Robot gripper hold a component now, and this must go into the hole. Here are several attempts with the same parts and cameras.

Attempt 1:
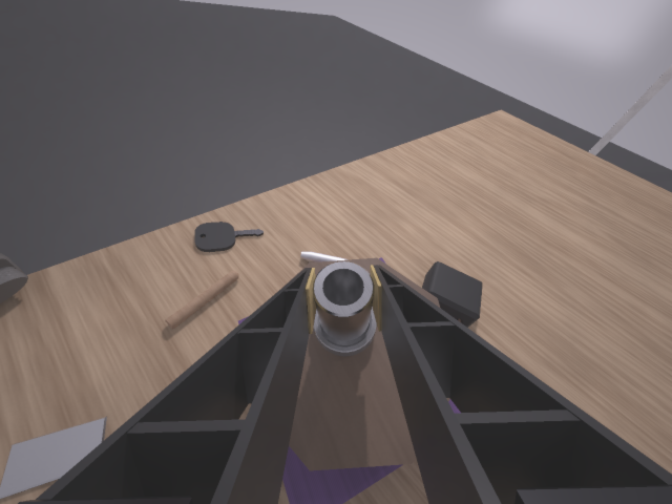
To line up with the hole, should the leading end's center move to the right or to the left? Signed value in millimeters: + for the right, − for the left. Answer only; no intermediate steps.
-0.1
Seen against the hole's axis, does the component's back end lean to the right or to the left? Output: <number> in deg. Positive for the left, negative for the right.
0
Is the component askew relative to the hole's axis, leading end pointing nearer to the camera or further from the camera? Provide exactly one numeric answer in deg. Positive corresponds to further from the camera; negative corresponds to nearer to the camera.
0
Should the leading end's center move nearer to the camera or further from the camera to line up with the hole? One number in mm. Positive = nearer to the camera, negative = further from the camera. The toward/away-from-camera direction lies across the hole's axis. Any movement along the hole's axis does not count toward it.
0.0
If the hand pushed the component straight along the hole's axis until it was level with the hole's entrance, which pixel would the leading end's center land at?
(344, 319)
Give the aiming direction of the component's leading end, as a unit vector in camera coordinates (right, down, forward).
[0.04, 0.57, 0.82]

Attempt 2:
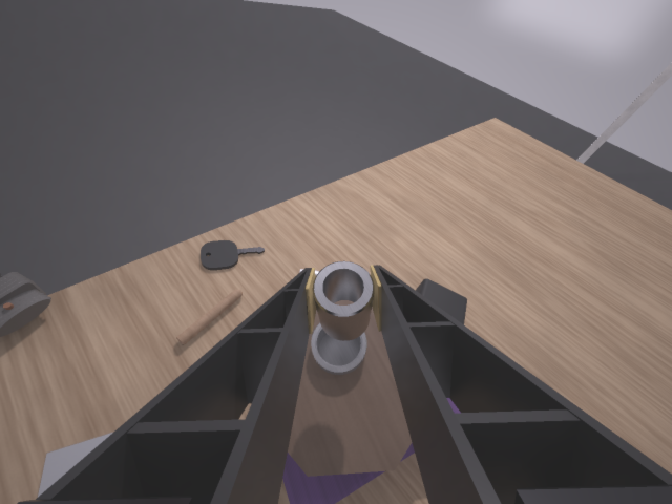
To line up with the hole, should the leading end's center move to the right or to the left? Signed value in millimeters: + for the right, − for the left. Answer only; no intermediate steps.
-3.4
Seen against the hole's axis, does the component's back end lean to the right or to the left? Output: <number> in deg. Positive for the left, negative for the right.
0
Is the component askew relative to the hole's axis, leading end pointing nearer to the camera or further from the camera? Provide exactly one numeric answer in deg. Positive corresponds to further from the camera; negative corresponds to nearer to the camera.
-1
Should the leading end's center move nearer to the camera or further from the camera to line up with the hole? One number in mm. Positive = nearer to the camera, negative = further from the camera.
+3.9
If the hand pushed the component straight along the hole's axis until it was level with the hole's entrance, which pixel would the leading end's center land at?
(344, 334)
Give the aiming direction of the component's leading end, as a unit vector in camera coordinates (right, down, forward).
[0.04, 0.57, 0.82]

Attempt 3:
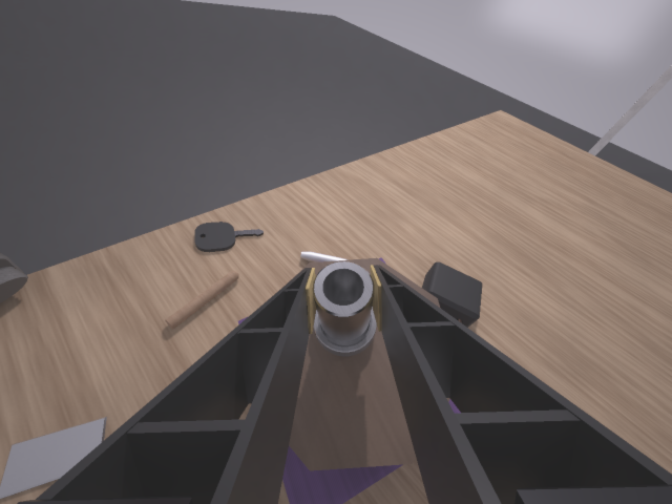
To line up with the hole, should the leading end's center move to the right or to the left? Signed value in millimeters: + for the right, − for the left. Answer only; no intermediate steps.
0.0
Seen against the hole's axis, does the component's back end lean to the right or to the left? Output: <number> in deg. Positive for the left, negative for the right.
0
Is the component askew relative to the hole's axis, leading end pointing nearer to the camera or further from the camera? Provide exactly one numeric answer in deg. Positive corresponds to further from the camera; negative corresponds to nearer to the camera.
0
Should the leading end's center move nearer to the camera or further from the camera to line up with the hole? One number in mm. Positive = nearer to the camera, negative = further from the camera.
0.0
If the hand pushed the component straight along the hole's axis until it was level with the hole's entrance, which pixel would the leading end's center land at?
(344, 319)
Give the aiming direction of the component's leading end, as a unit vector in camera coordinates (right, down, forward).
[0.04, 0.57, 0.82]
